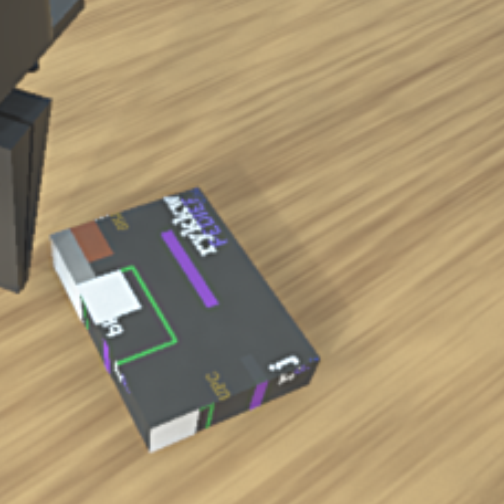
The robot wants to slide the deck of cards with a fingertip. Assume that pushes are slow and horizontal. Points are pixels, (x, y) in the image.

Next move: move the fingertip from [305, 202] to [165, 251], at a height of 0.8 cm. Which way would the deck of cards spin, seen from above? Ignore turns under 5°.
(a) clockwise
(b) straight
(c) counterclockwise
c
